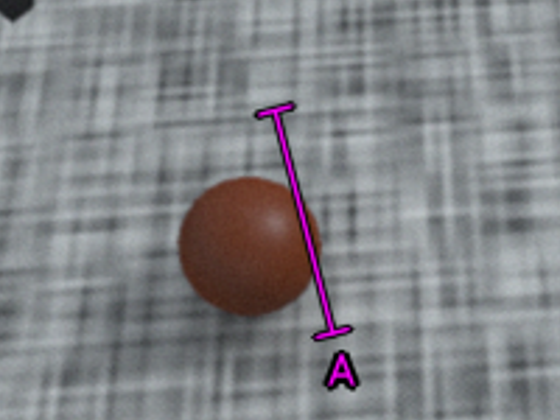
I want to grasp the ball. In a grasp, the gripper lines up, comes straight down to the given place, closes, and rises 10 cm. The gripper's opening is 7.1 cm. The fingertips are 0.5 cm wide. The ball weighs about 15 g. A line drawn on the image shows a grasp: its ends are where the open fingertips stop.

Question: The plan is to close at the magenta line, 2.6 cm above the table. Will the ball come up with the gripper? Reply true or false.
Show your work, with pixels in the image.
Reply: Open fingertips: (275, 110) and (332, 333)
Way in: clear.
The fingers overlap it by 0.5 cm from their tips.
They meet a corner or a slope.
That's too steep for friction to hold.
Answer: false
